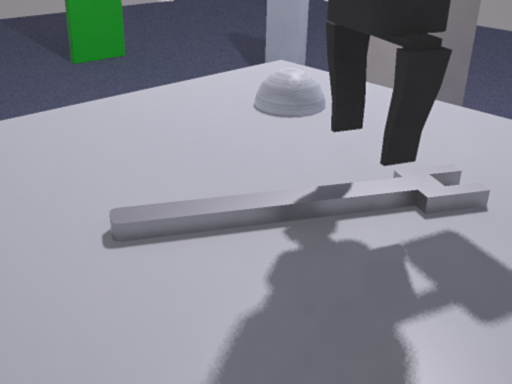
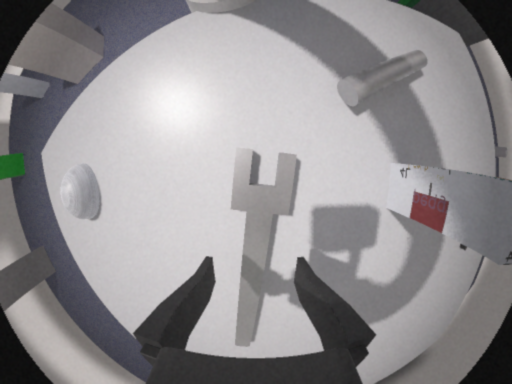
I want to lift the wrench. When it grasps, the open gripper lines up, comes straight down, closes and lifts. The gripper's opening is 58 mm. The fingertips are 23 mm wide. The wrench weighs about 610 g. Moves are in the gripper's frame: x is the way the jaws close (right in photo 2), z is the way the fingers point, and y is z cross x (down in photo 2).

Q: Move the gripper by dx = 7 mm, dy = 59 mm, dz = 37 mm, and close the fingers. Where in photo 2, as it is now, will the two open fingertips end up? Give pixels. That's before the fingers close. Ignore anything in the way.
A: [233, 293] and [288, 292]

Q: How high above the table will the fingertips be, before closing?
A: 7 mm

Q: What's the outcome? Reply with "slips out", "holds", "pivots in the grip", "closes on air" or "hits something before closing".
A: holds
